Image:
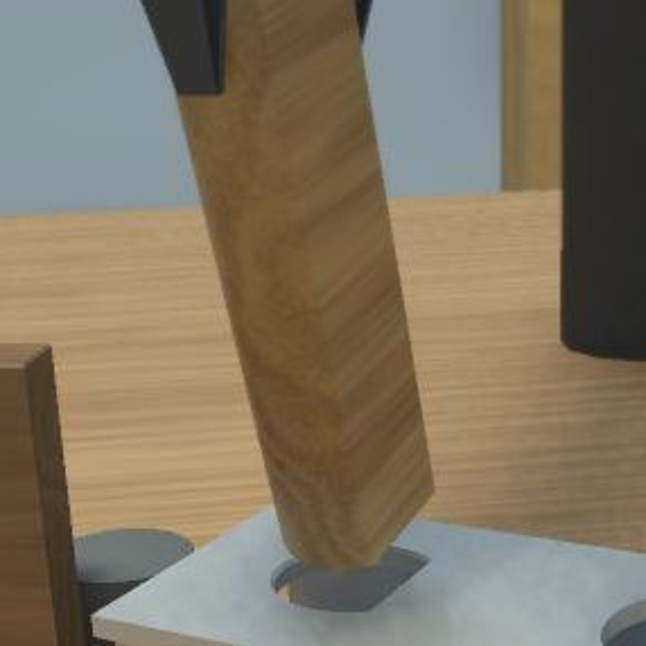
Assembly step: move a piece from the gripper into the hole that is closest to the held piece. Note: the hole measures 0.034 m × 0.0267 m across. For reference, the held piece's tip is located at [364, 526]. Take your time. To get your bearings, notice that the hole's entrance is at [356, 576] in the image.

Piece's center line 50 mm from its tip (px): [319, 303]
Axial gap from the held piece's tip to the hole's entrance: 11.1 mm
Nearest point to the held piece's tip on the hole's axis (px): [354, 526]
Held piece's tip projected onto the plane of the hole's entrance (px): [366, 576]
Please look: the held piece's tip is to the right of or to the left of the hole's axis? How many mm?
Right, 2.0 mm
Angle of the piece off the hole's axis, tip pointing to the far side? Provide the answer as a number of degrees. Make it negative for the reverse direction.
13
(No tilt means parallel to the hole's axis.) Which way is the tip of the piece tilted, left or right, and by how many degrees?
Right, 8 degrees
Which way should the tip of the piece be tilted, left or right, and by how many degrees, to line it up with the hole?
Left, 8 degrees
